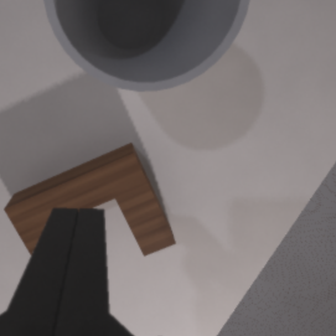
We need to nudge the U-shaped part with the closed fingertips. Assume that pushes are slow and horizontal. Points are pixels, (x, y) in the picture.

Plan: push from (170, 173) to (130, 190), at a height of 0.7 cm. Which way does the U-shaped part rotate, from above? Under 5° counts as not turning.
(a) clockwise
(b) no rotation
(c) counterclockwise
b
